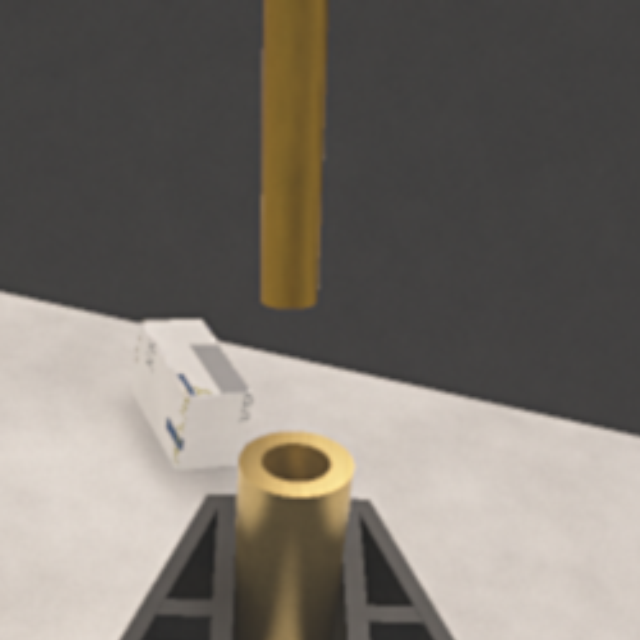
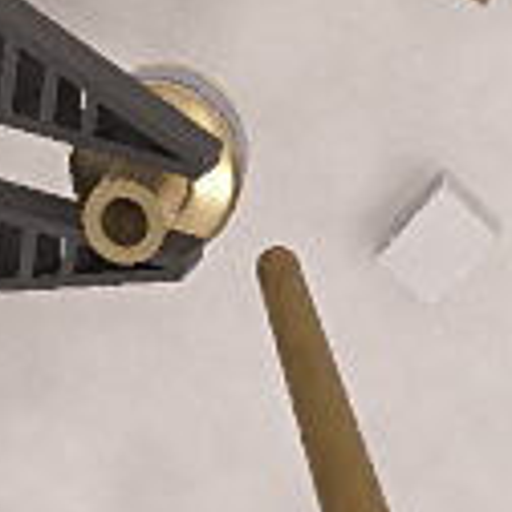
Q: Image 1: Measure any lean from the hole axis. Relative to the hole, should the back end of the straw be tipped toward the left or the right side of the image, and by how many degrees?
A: Toward the right side, 2 degrees
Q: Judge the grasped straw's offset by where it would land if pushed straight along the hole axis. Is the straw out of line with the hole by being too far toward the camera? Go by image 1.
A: No
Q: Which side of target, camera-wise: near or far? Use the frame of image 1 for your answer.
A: Far.
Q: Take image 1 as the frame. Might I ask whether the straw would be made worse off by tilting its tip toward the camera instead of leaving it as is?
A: Yes
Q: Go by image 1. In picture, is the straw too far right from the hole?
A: No
